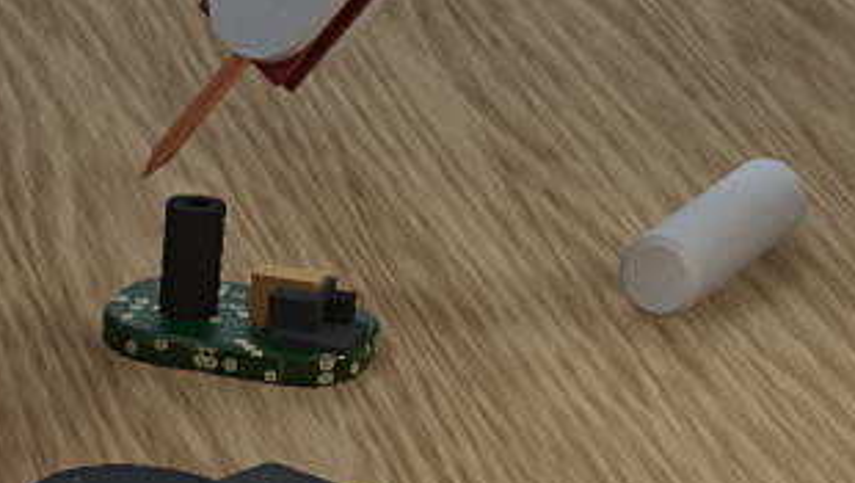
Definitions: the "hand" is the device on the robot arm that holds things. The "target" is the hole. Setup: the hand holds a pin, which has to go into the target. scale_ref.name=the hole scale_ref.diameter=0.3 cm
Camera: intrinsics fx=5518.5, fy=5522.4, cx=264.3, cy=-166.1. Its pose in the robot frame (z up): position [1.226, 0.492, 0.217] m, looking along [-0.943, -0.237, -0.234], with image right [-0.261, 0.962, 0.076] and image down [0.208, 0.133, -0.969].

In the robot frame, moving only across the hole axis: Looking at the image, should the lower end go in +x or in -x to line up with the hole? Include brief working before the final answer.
Move right ≈ 6.8 mm, along [-0.26, 0.97, 0.00]
Move away from the camera ≈ 3.0 mm, along [-0.97, -0.26, 0.00]
x: 6.8 × -0.26 + 3.0 × -0.97 = -4.7 mm
So: -x

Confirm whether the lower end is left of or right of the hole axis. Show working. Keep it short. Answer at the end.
Lower end at (141, 178), hole at (196, 203)
Gap along the axis ≈ 3.5 mm
Pushed straight in, it lands at (139, 206)
Its miss has a component of 56.4 px left
Scale that way ≈ 8.32 px/mm
Offset = 56.4 / 8.32 = 6.8 mm
So: left

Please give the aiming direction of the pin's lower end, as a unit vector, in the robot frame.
[0.19, -0.54, -0.82]

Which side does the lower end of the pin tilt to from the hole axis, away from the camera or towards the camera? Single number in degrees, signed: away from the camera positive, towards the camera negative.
-3

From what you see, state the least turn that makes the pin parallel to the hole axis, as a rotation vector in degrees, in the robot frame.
[33, 11, 0]

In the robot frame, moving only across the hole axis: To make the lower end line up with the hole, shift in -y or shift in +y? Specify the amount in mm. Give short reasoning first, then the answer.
Move right ≈ 6.8 mm, along [-0.26, 0.97, 0.00]
Move away from the camera ≈ 3.0 mm, along [-0.97, -0.26, 0.00]
y: 6.8 × 0.97 + 3.0 × -0.26 = 5.8 mm
So: +y, 5.8 mm

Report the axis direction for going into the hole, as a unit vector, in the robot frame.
[0.00, 0.00, -1.00]

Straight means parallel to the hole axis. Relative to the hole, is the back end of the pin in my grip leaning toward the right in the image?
Yes

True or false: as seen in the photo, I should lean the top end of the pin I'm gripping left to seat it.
True
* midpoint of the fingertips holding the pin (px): (244, 49)
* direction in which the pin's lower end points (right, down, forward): [-0.63, 0.76, 0.14]
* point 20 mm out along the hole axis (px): (208, 43)
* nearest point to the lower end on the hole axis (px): (198, 175)
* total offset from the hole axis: 7.4 mm
